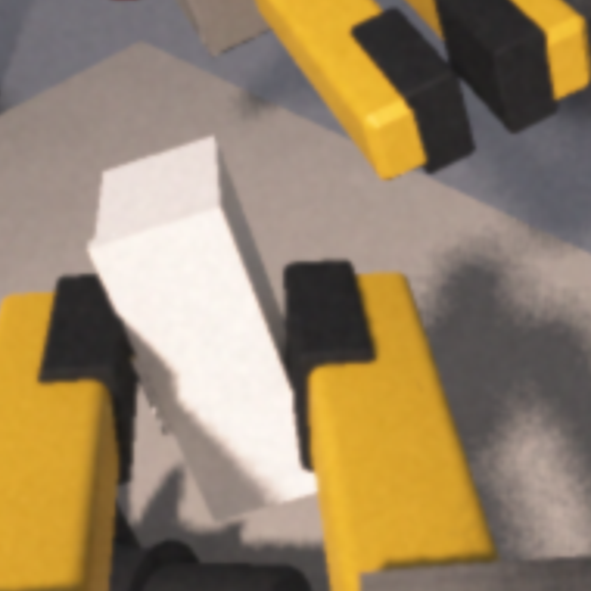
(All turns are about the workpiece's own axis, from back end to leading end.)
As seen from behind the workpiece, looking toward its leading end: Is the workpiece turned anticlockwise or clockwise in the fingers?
anticlockwise
